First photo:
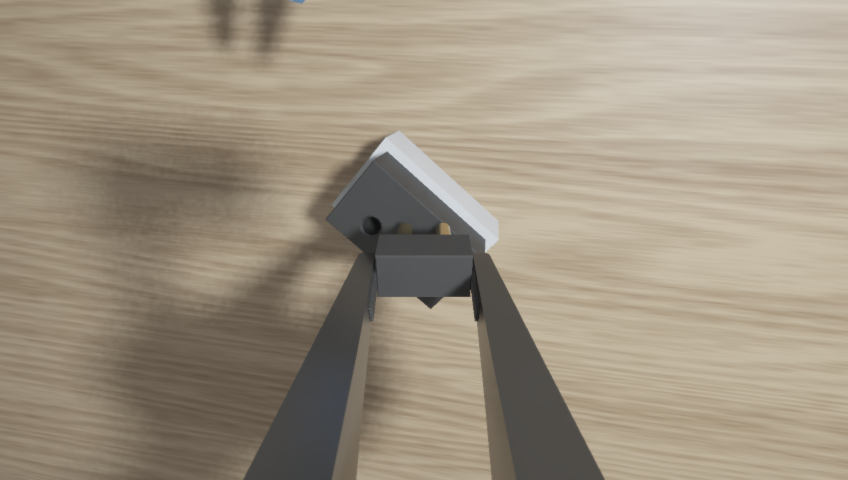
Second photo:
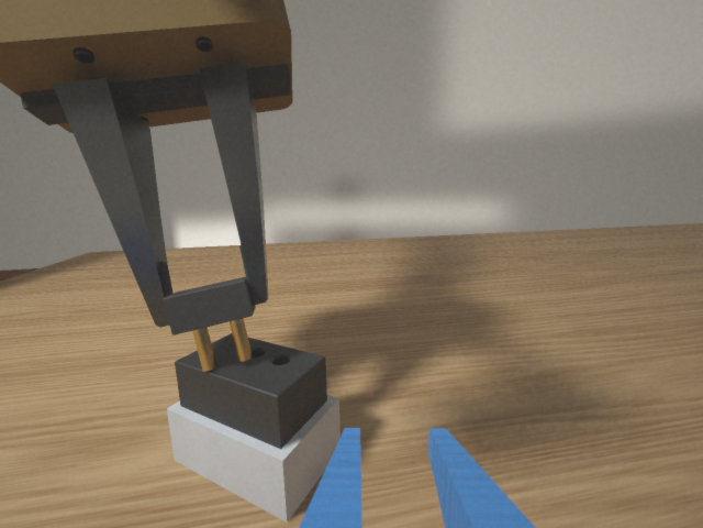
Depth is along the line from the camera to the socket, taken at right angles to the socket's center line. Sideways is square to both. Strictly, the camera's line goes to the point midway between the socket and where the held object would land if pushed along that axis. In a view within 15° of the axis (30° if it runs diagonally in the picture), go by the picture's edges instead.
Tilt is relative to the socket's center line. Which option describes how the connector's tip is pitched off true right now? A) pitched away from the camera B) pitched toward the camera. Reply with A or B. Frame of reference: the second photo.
B

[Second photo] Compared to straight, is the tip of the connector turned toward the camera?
Yes

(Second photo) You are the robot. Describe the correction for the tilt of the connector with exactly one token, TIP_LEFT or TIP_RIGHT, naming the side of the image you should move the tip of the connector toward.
TIP_LEFT

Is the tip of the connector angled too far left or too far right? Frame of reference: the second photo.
Too far right

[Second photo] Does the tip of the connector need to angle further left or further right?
Further left

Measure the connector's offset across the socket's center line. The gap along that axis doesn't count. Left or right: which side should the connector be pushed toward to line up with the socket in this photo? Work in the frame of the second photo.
right

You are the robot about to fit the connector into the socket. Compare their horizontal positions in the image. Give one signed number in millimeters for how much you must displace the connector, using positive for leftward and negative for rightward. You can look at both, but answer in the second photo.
-13.8 mm

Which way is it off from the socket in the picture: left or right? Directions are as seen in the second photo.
Left

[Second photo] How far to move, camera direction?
3.1 mm away from the camera.

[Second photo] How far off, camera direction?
3.1 mm too close to the camera.
